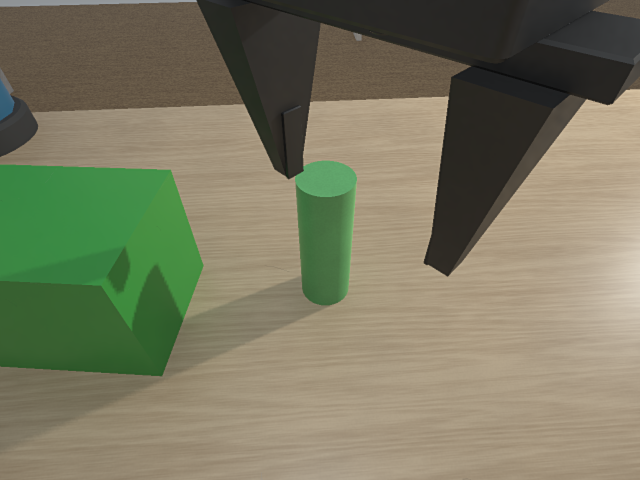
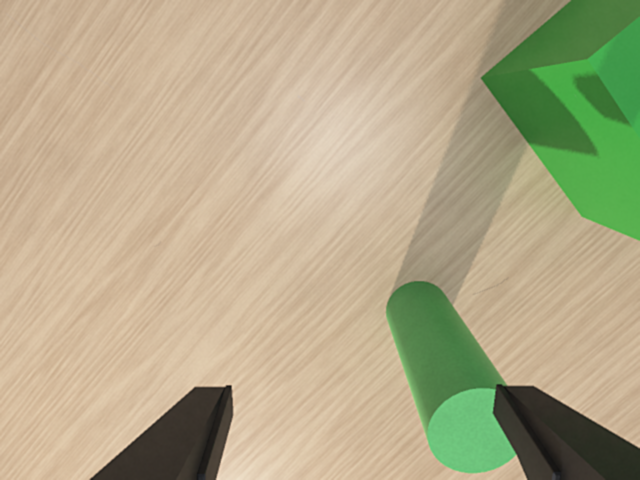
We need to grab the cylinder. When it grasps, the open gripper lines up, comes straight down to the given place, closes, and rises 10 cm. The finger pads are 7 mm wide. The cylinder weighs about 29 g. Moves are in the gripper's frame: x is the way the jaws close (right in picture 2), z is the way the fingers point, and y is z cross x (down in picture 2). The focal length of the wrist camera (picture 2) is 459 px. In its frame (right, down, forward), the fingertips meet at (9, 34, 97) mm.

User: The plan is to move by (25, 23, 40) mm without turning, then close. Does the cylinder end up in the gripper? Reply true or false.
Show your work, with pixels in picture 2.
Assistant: Open fingertips: (339, 384) and (517, 383)
Their height above the table: 40 mm
Way in: clear.
The fingers overlap it by 30 mm from their tips.
Width at the pads: 23 mm
Once gripped, the pads press on it about 15° from head-on.
Weight: about 29 g
Center of mass: (440, 357), 7 mm horizontally from the middle of where it's gripped
The pads can hold that.
Answer: true
